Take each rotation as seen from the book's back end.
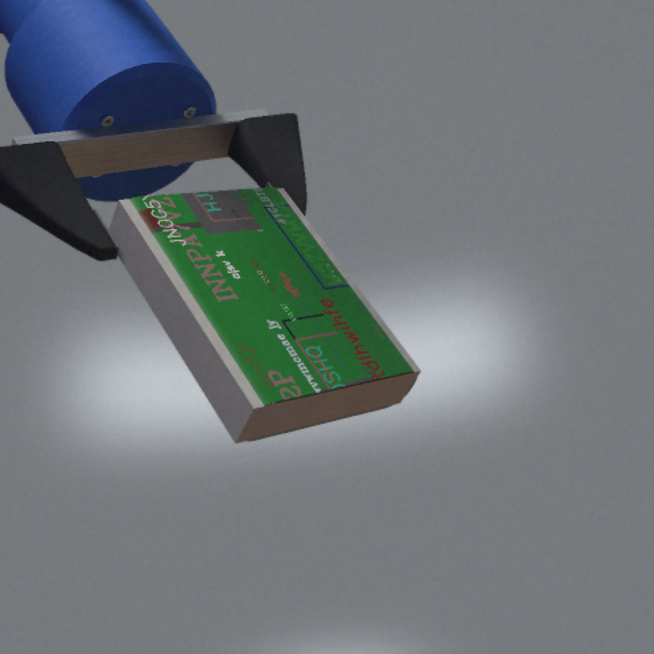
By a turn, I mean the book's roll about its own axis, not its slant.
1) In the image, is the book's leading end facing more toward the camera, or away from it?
toward
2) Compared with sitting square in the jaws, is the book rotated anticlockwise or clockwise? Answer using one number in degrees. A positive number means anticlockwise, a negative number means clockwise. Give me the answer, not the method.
5.8
